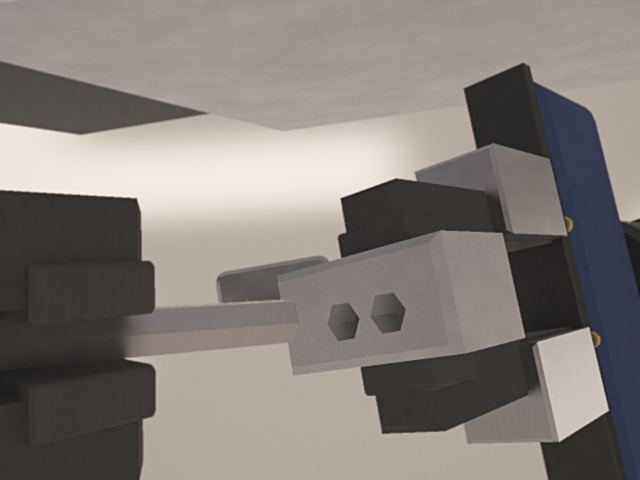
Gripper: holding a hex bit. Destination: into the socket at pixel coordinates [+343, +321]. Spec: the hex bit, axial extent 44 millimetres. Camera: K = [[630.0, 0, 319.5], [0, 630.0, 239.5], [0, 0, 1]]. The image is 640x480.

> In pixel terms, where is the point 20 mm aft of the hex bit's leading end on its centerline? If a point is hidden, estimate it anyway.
(161, 330)
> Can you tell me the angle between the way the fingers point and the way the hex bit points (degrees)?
19.1
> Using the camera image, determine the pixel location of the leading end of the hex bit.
(290, 320)
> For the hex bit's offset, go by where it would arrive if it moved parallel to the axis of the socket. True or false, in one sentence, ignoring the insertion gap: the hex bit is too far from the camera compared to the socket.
False, it is not too far from the camera.
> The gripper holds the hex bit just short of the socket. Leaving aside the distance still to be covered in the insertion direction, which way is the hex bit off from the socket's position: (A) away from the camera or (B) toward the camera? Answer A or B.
B
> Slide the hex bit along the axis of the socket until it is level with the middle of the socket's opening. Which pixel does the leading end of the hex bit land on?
(371, 310)
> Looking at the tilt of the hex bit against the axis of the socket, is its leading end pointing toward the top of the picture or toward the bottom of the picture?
Down
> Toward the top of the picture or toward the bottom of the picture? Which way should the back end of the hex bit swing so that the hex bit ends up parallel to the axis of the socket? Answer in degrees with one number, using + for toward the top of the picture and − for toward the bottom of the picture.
-2.7
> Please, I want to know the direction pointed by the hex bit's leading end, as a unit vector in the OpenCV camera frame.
[0.87, 0.00, 0.50]
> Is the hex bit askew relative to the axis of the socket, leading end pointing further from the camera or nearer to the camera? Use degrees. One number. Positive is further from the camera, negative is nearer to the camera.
-18.8
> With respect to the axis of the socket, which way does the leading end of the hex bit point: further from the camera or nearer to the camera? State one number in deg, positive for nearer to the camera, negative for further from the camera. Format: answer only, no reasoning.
18.8
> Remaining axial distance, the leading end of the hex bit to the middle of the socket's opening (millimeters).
21.2 mm
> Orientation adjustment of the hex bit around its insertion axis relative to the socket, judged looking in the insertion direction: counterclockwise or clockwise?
counterclockwise
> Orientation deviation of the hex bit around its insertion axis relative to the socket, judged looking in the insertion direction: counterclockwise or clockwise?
clockwise
